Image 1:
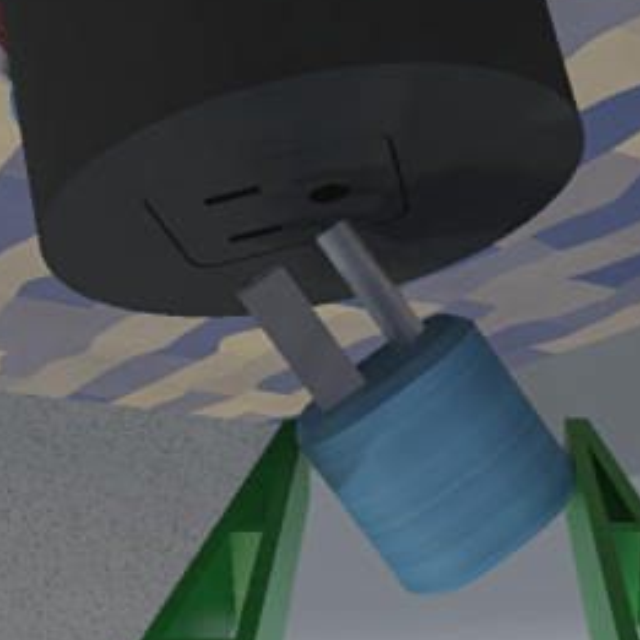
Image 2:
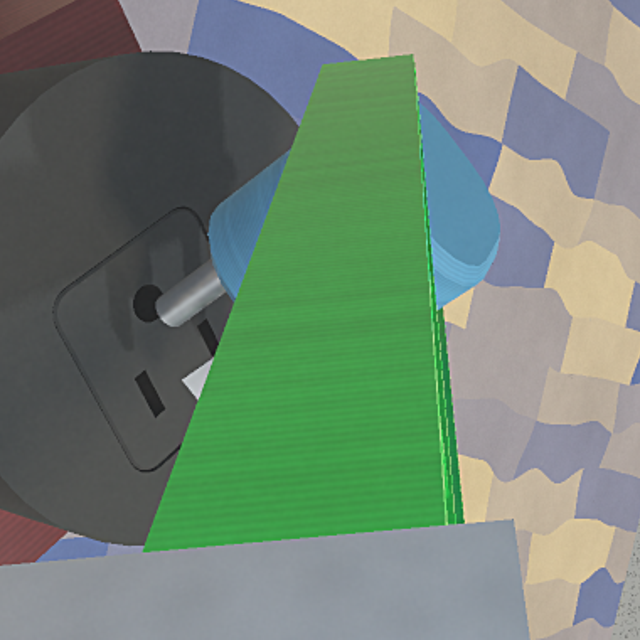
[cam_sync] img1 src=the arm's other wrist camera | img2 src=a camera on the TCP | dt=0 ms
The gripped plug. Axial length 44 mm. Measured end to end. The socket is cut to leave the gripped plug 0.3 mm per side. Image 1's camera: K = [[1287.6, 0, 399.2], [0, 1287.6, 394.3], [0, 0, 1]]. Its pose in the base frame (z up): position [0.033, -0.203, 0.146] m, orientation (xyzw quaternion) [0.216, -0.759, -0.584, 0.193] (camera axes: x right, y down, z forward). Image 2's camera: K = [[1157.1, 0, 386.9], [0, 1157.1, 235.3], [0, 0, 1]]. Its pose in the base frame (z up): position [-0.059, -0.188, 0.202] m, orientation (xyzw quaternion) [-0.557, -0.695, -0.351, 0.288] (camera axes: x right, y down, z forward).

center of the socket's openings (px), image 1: (284, 205)
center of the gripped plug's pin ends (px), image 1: (290, 252)
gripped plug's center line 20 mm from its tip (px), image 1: (384, 382)
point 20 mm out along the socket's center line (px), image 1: (317, 354)
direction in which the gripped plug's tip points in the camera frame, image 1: [-0.57, -0.80, -0.18]
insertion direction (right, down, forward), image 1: [-0.22, -0.94, 0.26]
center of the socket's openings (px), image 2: (166, 337)
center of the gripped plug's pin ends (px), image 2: (193, 346)
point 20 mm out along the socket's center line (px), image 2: (260, 348)
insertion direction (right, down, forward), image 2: [-0.74, -0.01, 0.67]
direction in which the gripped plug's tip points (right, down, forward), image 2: [-0.74, 0.52, 0.43]
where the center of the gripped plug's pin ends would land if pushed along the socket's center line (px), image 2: (164, 343)
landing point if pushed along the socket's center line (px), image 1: (279, 204)
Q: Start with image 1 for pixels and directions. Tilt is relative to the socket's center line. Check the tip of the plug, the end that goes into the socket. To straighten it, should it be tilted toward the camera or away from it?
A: Away from it
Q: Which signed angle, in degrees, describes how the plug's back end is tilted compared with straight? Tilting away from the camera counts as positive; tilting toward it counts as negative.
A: +24.8°
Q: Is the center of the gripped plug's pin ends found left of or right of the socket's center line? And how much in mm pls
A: 0.5 mm left
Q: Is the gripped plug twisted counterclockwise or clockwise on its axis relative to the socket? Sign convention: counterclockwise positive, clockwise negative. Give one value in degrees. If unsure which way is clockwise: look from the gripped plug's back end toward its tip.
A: -4.3
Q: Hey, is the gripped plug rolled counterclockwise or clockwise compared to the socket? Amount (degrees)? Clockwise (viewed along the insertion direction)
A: 4.3 deg clockwise
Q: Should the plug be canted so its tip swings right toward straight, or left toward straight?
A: Right
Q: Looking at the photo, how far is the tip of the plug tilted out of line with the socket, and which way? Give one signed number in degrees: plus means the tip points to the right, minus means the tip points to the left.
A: -23.5°
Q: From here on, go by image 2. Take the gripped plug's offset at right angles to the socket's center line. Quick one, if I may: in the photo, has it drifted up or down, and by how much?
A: Down, 0.8 mm
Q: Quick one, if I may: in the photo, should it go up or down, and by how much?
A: Up, 0.8 mm
